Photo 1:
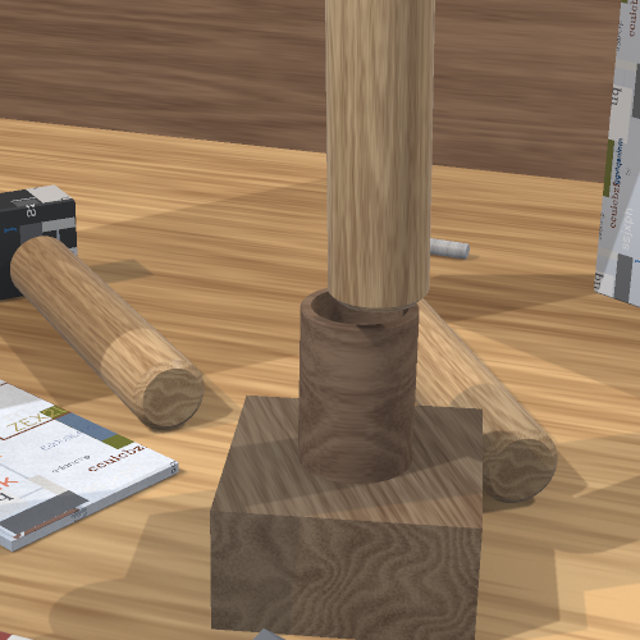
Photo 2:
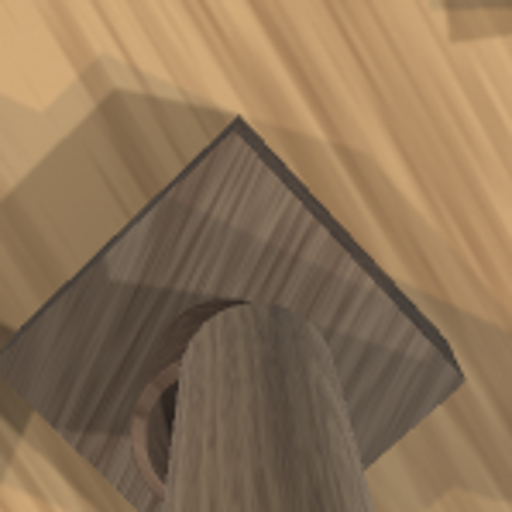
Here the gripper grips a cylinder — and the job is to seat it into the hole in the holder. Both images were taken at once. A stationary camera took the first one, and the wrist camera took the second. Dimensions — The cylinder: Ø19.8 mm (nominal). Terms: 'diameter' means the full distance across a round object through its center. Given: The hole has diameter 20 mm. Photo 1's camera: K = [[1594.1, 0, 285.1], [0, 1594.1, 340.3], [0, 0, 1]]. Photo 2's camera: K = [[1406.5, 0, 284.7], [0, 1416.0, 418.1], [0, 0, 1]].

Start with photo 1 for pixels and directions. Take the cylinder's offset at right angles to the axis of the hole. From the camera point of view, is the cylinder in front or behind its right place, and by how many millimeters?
In front, 11.7 mm
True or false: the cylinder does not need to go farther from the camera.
False
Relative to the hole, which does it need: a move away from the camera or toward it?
away
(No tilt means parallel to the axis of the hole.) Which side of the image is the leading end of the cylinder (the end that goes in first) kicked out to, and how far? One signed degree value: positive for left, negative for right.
-2°
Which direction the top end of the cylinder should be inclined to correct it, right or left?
It should be inclined to the right.
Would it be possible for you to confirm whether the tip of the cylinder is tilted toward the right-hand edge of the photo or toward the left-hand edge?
It is tilted toward the right-hand edge.
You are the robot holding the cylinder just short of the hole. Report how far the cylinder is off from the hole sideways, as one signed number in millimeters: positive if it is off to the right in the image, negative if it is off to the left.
+3.6 mm
